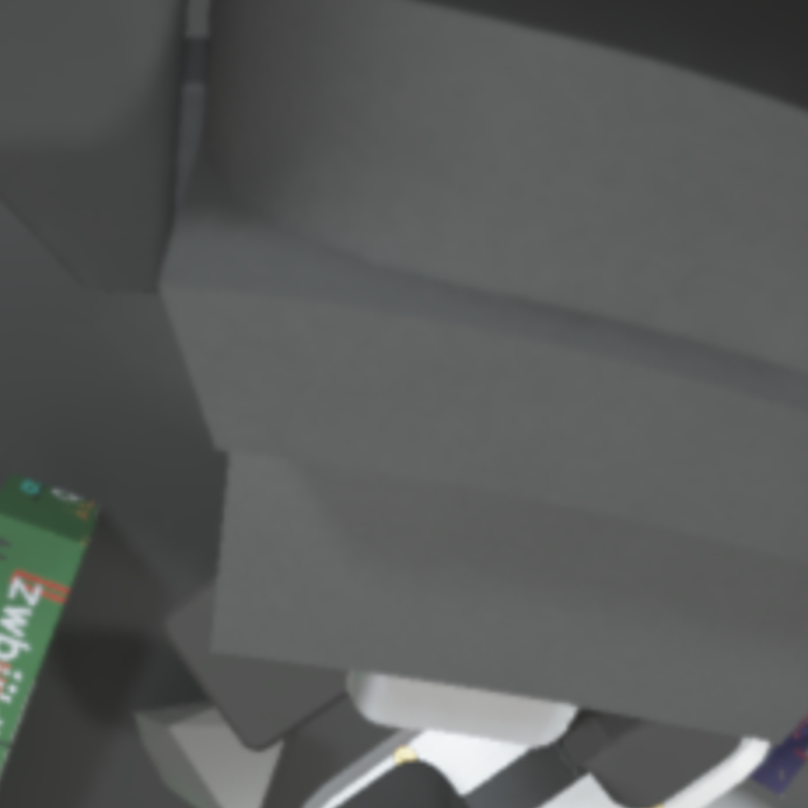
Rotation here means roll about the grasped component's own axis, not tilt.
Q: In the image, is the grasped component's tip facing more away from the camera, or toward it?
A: away
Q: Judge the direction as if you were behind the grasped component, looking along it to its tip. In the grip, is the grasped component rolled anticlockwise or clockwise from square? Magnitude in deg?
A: clockwise, 5.5 degrees
